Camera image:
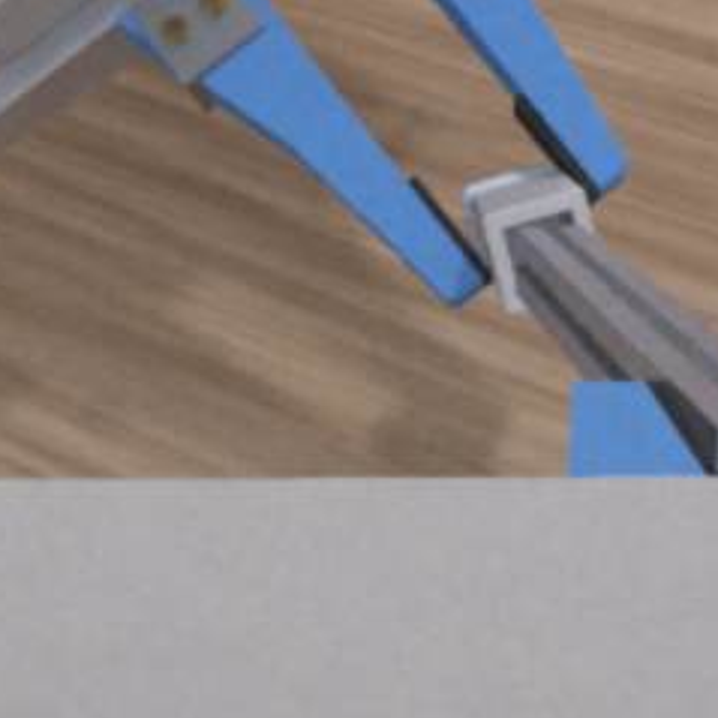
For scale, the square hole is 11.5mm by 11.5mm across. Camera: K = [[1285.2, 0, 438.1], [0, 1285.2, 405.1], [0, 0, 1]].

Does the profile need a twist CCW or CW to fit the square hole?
It needs a 15.7° twist CCW.

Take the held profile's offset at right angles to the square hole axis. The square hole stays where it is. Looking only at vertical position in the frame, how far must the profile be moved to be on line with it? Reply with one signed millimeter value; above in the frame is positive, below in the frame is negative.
-1.2 mm

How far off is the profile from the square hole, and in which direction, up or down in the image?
1.2 mm up

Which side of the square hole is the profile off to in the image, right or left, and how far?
Left, 1.2 mm

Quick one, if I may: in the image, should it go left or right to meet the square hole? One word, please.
right

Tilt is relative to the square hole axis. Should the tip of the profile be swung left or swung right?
It should be swung right.
